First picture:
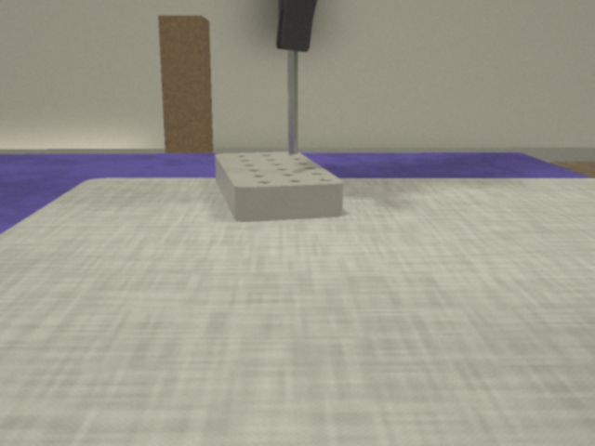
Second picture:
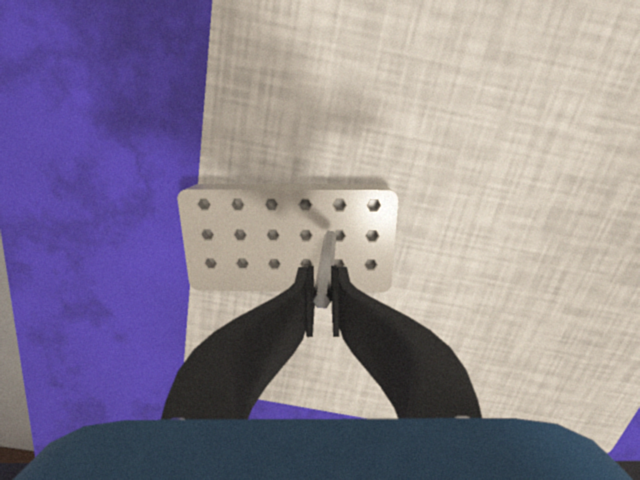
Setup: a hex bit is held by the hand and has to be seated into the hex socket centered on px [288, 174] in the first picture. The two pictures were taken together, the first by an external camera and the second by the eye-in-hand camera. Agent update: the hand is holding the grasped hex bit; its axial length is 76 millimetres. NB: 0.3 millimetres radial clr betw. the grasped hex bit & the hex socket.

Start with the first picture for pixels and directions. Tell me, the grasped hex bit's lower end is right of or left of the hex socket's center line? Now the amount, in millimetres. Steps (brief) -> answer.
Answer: Tip at (293, 153), hex socket at (288, 174)
Gap along the axis ≈ 12.5 mm
Pushed straight in, it lands at (293, 172)
Its miss has a component of 4.6 px right
Scale that way ≈ 1.55 px/mm
Offset = 4.6 / 1.55 = 3.0 mm
=> 3.0 mm right

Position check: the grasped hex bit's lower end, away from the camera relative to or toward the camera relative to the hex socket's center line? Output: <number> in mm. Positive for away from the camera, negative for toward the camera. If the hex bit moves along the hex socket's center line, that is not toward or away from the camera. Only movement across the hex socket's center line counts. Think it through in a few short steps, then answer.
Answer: The first picture: tip at (293, 153), hex socket at (288, 174)
The second picture: tip at (330, 235), hex socket at (339, 235)
Let g be the gap along the axis, d the offset away from the first picture's camera, and s the offset to the right in the first picture
s ≈ 3.0 mm
In the first picture it looks 13.5 mm out along the axis: 0.98 g + 0.18 d = 13.5
In the second picture it looks -5.0 mm across the axis (right is positive): -0.95 d + 0.31 s = -5.0
Solving: g = 12.6 mm, d = 6.2 mm
=> 6.2

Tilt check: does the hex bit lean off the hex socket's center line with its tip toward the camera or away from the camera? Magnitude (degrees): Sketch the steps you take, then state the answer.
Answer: If it were straight, the hex bit would be seen about 81° from end-on
It's seen about 84° from end-on
Its tail end leans 84 - 81 = 3° away from the camera, so its tip points toward the camera
=> 3° toward

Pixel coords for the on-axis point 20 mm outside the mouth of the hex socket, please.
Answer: (288, 143)

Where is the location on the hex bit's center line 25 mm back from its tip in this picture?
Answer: (292, 114)

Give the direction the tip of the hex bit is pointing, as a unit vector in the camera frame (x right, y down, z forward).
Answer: [0.00, 0.98, 0.22]

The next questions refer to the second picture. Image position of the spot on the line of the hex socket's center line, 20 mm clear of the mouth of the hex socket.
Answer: (339, 247)

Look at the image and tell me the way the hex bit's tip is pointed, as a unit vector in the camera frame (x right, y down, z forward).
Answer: [0.07, -0.32, 0.94]

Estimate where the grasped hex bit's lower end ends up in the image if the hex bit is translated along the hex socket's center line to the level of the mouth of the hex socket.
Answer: (330, 229)

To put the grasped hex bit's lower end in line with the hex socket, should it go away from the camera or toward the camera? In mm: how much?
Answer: 4.6 mm away

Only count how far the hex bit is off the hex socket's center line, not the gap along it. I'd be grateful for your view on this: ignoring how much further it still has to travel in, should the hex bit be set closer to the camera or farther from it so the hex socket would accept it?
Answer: farther

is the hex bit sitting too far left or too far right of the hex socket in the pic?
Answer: too far left
